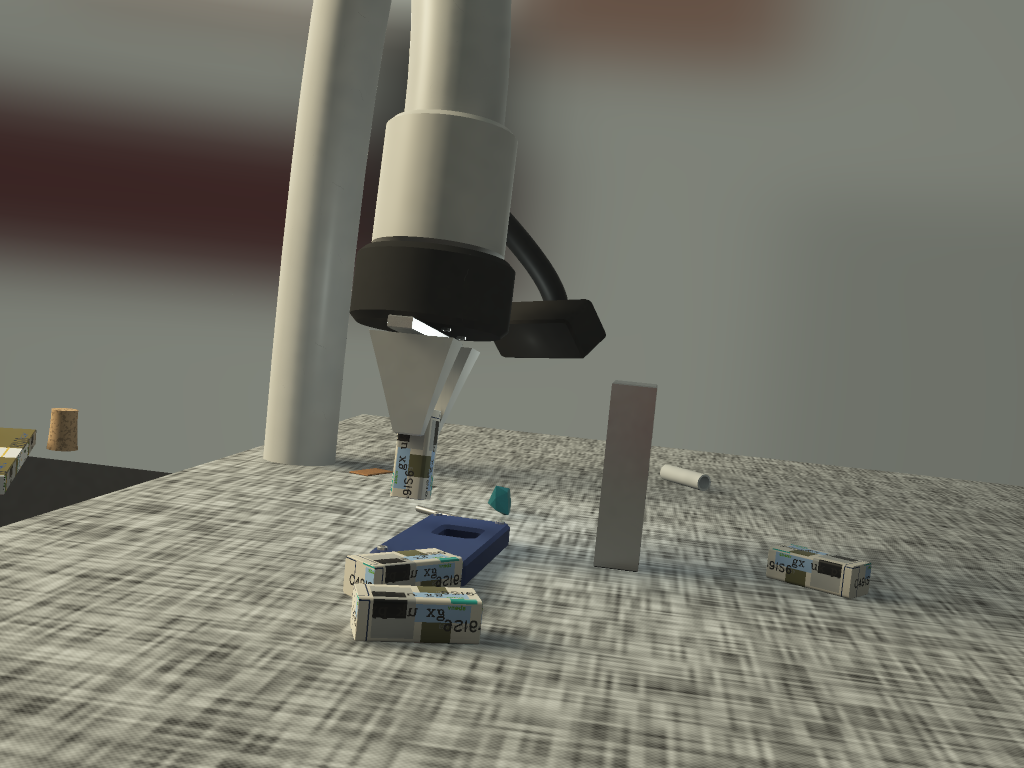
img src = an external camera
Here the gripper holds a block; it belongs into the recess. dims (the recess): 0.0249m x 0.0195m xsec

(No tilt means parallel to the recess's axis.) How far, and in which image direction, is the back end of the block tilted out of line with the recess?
2° to the right
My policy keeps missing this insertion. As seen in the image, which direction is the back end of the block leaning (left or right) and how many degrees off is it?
Right, 2 degrees
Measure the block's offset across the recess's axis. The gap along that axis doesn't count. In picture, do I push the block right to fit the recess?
Yes
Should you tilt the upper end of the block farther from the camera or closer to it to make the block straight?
closer
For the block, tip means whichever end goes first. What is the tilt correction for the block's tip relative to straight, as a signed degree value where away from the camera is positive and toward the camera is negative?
+7°
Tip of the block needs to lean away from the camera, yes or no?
Yes
